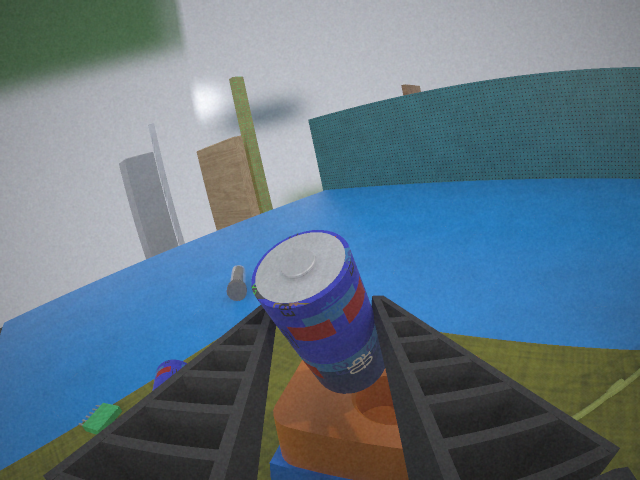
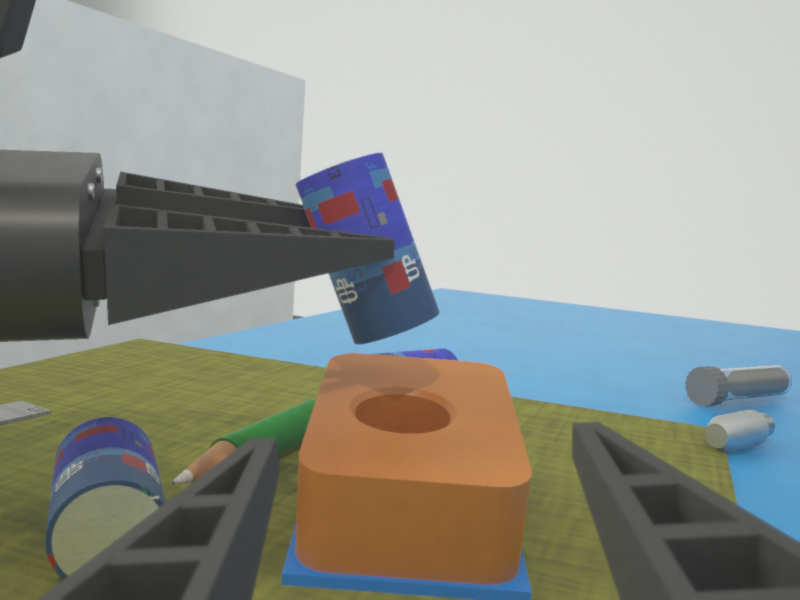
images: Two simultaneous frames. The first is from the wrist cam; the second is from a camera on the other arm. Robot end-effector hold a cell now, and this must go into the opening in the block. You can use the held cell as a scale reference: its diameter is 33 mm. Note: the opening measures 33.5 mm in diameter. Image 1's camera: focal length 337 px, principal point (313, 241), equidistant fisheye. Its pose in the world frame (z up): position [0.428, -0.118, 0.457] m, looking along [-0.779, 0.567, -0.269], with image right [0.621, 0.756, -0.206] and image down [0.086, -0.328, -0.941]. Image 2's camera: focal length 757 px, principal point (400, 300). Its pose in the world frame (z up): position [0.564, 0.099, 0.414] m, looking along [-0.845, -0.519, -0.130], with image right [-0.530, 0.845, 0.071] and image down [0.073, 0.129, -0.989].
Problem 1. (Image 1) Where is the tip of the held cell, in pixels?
(350, 359)
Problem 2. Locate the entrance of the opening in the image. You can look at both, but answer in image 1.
(390, 395)
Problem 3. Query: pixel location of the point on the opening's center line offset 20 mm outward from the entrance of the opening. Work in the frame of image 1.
(394, 364)
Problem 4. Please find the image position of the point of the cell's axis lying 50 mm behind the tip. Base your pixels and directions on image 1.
(310, 287)
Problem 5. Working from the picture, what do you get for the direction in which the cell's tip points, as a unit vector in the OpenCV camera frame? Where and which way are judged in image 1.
[0.34, 0.73, 0.60]
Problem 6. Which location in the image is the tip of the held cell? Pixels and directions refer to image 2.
(397, 328)
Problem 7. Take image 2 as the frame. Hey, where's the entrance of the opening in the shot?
(403, 408)
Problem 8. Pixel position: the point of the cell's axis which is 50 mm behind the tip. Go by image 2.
(349, 197)
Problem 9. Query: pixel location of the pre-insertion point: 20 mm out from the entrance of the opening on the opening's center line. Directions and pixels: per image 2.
(407, 355)
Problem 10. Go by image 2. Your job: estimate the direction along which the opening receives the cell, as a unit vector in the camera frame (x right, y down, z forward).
[-0.07, 0.96, 0.29]
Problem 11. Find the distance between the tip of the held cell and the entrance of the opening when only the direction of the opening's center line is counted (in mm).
22.9 mm
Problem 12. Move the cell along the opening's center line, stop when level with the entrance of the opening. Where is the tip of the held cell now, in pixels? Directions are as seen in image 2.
(393, 386)
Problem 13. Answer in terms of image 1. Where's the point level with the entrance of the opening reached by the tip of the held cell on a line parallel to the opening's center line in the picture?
(350, 396)
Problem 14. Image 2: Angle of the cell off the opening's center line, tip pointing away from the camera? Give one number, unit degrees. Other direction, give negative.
-10
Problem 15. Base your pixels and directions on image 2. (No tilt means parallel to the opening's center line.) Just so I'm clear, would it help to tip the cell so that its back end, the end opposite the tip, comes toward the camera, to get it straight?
Yes
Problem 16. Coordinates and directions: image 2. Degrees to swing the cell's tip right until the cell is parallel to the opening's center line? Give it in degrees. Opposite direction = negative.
-24
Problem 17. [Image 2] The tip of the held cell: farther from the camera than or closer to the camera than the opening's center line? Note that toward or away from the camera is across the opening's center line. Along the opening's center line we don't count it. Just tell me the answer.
Farther
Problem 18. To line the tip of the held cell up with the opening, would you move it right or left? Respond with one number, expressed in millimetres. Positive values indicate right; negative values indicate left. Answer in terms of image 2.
4.1
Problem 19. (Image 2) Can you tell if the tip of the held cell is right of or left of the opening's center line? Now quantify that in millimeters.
Left, 4.1 mm
